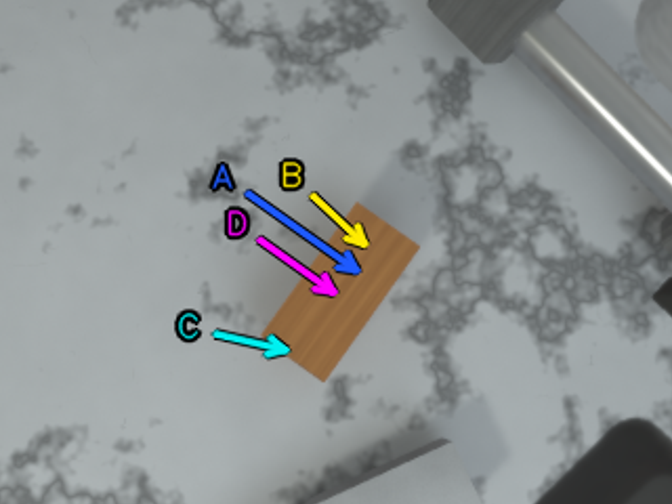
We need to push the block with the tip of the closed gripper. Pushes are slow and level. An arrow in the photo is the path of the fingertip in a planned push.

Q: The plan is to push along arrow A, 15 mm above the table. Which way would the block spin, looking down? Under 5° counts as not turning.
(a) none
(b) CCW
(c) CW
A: c
